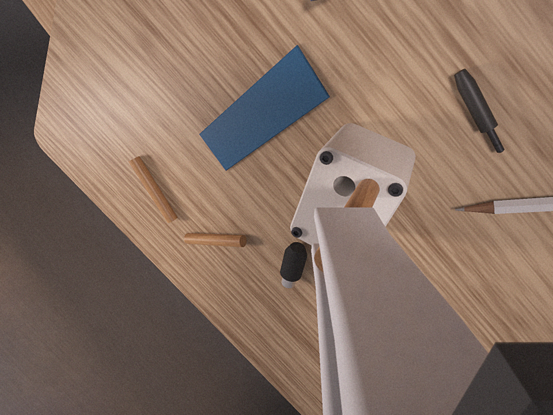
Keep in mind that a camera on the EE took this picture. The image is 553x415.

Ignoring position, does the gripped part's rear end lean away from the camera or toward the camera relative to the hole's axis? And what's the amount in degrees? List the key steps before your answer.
If it were straight, the gripped part would be seen about 29° from end-on
It's seen about 23° from end-on
Its rear end leans 29 - 23 = 6° toward the camera, so its tip points away from the camera
Answer: toward, 6°

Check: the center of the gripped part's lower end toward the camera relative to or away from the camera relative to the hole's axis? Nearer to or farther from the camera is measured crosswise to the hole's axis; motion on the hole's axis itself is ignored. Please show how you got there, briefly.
Tip at (368, 188), hole at (344, 186)
Gap along the axis ≈ 1.8 mm
Pushed straight in, it lands at (369, 187)
Its miss has a component of 10.5 px toward the camera
Scale that way ≈ 1.74 px/mm
Offset = 10.5 / 1.74 = 6.0 mm
Answer: toward
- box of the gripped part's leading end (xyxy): [357, 178, 379, 198]
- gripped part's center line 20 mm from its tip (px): (359, 204)
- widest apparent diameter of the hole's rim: 23 px
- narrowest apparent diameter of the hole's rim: 20 px
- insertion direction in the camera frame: [0.43, -0.48, 0.76]
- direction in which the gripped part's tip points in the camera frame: [0.43, -0.40, 0.81]
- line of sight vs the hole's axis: 30°
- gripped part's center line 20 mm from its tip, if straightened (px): (359, 208)
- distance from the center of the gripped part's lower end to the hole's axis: 12.7 mm
